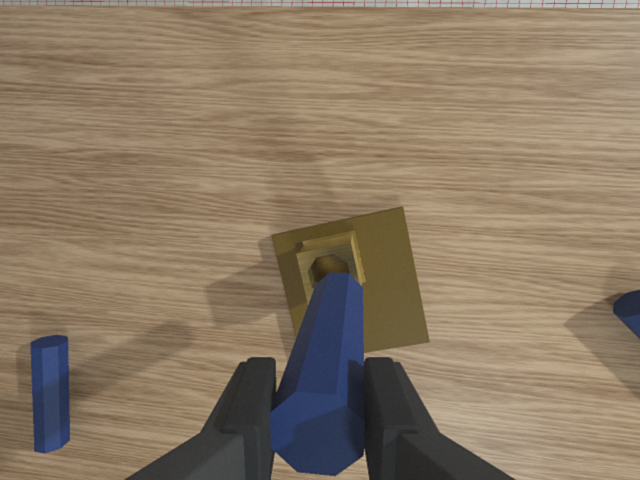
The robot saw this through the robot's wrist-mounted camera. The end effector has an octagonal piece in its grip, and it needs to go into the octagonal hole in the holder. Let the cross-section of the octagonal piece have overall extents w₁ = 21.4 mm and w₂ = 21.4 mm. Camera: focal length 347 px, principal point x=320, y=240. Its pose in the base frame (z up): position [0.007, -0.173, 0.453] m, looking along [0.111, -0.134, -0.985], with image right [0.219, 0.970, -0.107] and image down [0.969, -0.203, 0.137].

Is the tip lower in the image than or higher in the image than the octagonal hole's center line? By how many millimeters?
2 mm lower
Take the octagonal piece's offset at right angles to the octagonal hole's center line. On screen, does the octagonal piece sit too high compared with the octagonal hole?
No
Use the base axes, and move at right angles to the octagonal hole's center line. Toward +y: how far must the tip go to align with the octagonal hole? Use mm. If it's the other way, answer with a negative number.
-6
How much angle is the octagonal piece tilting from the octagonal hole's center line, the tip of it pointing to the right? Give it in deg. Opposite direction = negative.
0.5
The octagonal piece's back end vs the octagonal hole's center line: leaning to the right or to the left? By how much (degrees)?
0.5 degrees left
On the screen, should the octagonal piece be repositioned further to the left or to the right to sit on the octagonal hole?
It should be repositioned further to the left.
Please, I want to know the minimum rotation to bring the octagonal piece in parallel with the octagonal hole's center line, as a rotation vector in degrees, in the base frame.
[-2, -5, 0]
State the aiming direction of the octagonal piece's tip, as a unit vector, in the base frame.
[-0.09, 0.03, -1.00]
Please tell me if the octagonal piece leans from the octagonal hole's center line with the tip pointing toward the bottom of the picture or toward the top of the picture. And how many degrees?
5.2 degrees up
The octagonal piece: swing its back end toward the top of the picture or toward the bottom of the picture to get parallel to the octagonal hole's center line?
up
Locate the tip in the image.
x=338, y=295
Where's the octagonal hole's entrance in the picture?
x=329, y=275
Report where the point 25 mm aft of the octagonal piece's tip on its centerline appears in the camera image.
x=334, y=320
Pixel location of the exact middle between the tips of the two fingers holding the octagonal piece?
x=319, y=398
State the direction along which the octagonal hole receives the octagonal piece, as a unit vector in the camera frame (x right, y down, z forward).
[0.11, -0.14, 0.98]
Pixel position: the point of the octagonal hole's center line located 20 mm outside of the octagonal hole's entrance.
x=325, y=285
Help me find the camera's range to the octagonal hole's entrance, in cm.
18.5 cm
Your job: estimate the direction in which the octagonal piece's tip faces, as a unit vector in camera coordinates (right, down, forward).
[0.12, -0.23, 0.97]
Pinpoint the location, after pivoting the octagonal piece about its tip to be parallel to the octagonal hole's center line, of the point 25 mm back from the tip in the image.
x=335, y=315
